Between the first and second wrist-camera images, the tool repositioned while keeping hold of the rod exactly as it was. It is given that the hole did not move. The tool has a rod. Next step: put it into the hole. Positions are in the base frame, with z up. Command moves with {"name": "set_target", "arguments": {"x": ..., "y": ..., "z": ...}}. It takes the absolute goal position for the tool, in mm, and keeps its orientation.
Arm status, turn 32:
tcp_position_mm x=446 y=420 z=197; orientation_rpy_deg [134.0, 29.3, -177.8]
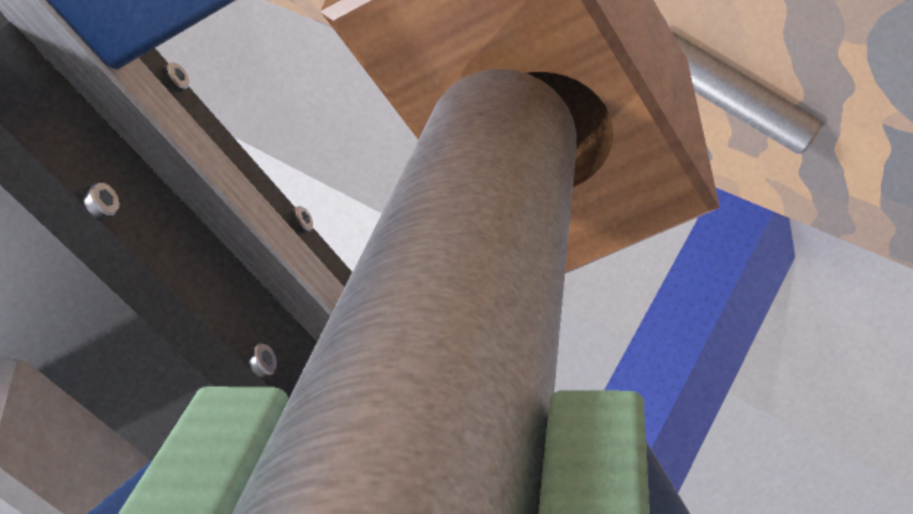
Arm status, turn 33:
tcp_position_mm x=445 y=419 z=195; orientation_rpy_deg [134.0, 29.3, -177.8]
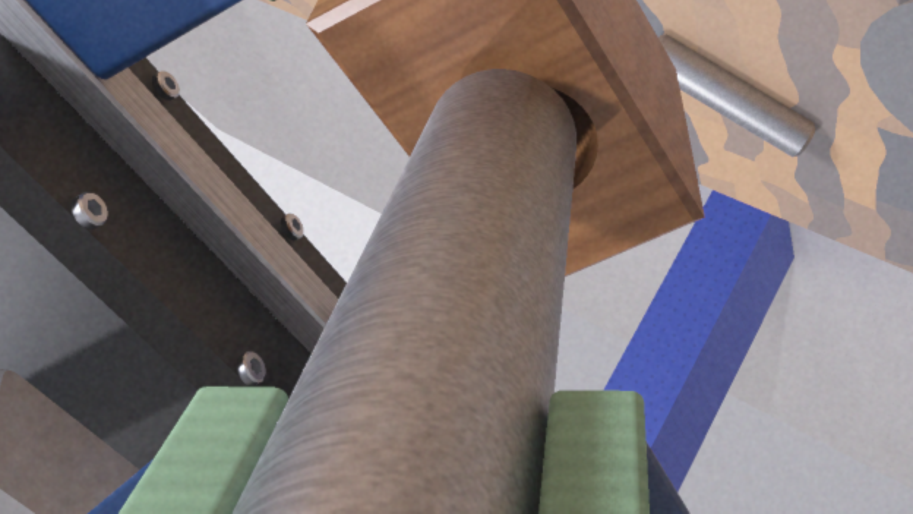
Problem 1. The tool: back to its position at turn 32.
{"name": "set_target", "arguments": {"x": 446, "y": 420, "z": 197}}
